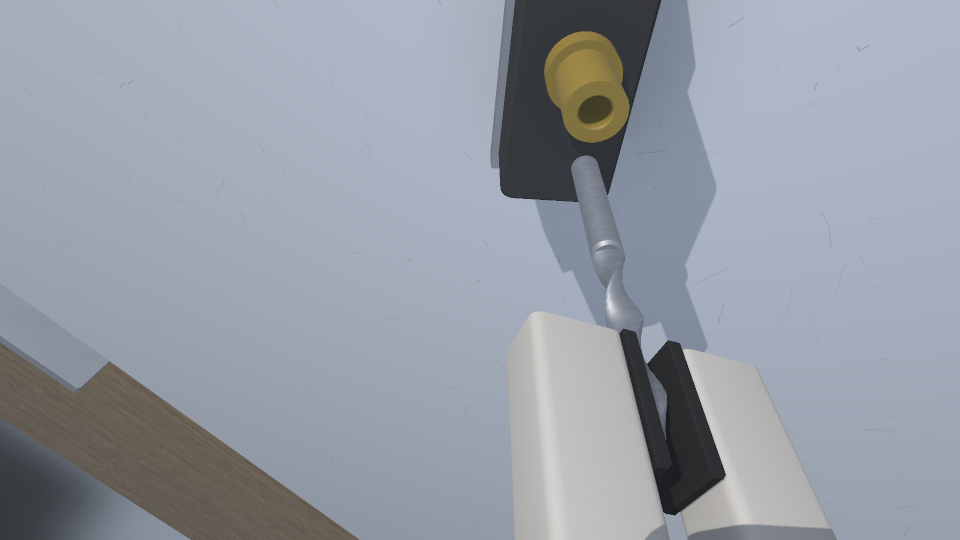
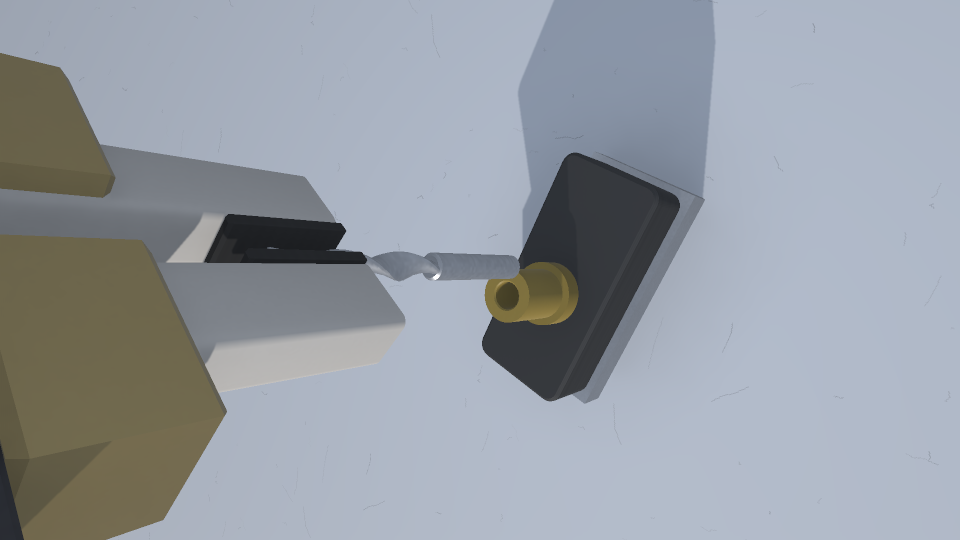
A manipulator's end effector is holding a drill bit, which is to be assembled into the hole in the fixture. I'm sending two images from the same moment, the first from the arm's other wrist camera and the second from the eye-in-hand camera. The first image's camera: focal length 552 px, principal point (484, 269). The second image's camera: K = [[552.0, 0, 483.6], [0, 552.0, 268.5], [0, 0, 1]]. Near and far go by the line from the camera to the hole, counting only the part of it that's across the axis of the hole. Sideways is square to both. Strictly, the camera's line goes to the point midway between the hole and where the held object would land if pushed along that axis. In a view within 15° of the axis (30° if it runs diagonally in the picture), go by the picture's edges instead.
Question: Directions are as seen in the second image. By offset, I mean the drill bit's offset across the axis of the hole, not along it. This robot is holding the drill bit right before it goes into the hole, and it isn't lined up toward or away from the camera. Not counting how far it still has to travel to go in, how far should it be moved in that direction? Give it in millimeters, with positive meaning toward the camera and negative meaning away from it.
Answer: -6.0 mm
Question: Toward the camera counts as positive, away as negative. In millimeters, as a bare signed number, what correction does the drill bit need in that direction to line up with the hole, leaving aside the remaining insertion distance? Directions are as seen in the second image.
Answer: -6.0
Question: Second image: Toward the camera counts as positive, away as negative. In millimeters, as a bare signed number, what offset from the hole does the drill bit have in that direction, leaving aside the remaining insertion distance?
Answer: 6.0
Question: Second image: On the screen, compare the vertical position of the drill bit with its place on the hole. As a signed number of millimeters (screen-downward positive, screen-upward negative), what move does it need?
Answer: +7.2 mm
